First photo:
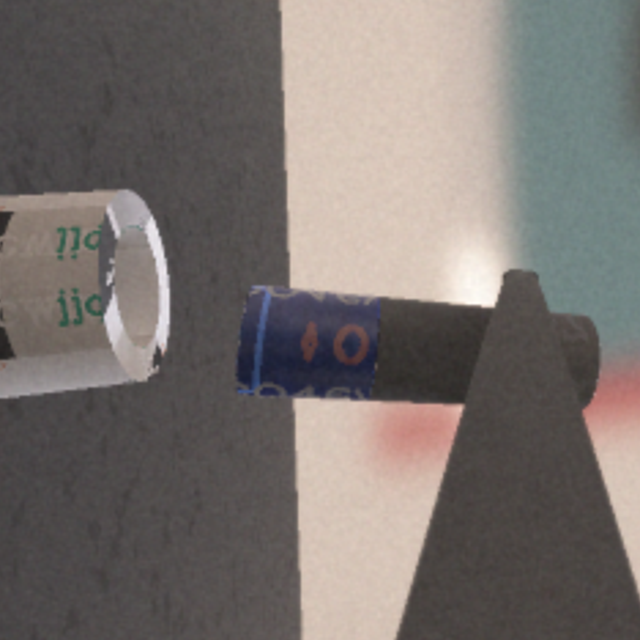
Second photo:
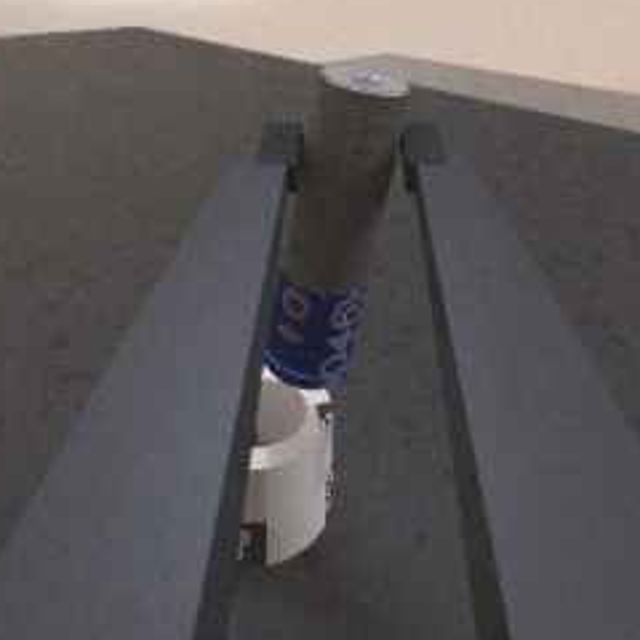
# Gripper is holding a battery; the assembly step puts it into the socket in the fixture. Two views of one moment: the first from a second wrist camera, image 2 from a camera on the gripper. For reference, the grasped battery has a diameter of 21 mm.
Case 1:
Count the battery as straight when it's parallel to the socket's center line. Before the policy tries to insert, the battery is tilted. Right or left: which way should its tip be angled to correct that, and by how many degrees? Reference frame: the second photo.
Right, 11.1 degrees
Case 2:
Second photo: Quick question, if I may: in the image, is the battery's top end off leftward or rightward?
It is off 11.1° rightward.
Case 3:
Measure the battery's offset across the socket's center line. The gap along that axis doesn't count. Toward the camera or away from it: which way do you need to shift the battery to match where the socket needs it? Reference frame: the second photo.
Away
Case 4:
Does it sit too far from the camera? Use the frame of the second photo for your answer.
No.
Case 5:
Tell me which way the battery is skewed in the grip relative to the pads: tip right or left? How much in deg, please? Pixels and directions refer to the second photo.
left, 11.4°
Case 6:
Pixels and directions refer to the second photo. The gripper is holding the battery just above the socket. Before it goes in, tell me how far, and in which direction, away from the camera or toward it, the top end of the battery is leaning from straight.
3.4 degrees, toward the camera
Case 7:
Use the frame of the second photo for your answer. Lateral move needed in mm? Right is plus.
-11 mm
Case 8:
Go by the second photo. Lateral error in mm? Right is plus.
11 mm
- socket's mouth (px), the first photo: (139, 285)
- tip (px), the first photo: (245, 339)
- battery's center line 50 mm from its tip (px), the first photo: (496, 356)
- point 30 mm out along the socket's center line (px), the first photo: (309, 270)
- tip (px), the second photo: (305, 358)
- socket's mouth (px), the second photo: (261, 411)
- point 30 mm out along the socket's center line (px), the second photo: (258, 299)
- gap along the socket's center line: 17 mm
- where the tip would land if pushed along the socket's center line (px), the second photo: (306, 422)
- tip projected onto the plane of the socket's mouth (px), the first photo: (147, 350)
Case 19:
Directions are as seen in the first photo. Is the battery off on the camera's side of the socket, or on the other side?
the other side
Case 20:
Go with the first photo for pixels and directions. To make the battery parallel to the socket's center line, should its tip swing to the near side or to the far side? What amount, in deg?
far side, 3.2°
